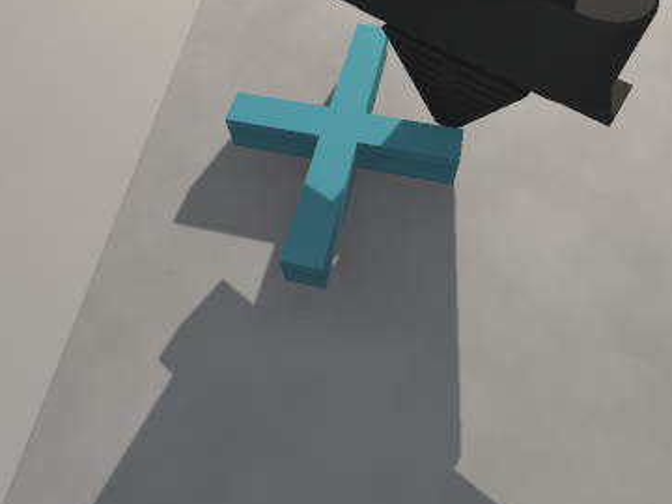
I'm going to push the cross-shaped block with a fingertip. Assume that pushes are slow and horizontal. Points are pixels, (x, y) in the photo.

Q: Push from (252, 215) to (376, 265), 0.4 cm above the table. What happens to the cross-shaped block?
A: It slides, and turns counterclockwise by about 35° (seen from above).
